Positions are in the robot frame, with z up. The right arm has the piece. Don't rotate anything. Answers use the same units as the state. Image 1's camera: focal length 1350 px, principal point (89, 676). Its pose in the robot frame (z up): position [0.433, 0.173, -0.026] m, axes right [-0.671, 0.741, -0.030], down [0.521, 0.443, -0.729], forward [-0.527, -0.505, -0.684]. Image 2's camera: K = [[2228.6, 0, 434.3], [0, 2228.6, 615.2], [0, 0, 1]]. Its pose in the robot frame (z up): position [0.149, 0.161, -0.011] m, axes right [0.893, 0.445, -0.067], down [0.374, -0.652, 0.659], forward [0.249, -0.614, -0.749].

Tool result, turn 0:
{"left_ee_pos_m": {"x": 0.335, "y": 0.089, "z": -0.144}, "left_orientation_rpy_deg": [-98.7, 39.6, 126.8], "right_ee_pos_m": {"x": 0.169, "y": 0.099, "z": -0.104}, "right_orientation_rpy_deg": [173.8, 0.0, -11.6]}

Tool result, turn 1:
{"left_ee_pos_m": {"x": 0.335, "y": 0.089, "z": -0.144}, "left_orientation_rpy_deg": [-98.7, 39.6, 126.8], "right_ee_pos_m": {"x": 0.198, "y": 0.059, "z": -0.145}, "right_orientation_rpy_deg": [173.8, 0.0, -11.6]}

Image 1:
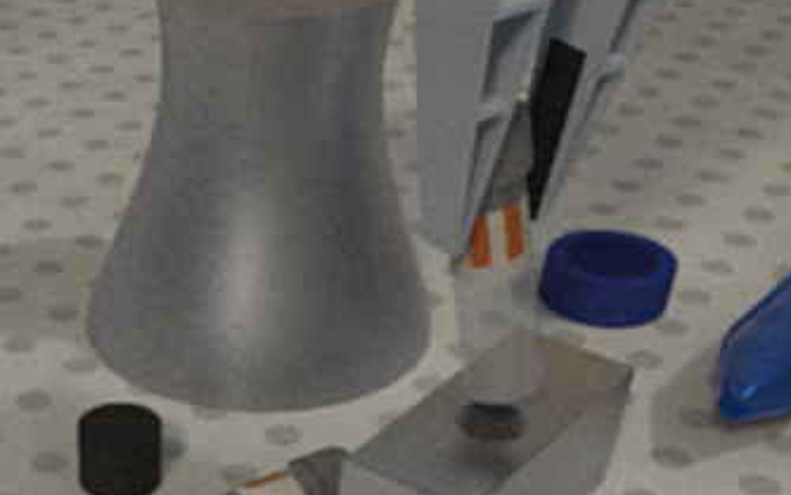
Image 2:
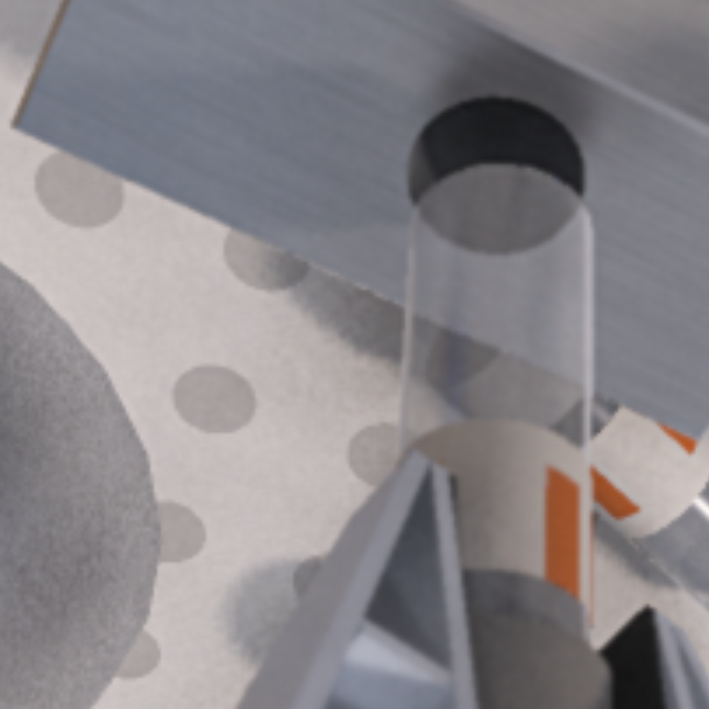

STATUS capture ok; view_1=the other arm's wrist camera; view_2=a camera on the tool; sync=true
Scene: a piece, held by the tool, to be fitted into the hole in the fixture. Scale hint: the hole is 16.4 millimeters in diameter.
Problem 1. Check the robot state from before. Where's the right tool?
{"x": 0.198, "y": 0.059, "z": -0.145}
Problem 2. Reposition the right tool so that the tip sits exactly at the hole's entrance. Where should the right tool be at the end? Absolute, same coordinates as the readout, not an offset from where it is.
{"x": 0.198, "y": 0.058, "z": -0.154}
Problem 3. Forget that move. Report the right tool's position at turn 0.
{"x": 0.169, "y": 0.099, "z": -0.104}
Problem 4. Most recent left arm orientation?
[-98.7, 39.6, 126.8]
